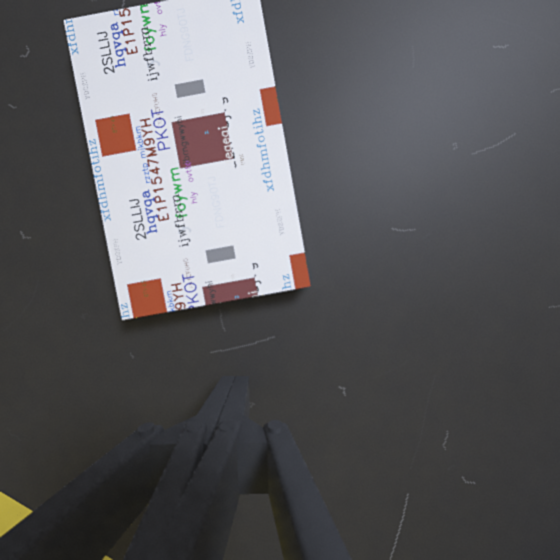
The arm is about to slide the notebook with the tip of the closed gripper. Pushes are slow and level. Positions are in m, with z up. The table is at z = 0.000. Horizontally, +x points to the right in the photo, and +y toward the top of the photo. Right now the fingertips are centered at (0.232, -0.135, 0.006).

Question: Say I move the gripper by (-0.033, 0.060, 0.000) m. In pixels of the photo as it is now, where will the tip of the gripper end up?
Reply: (165, 267)

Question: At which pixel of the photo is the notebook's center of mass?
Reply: (193, 160)

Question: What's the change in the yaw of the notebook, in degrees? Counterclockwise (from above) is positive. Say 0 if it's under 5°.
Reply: -11
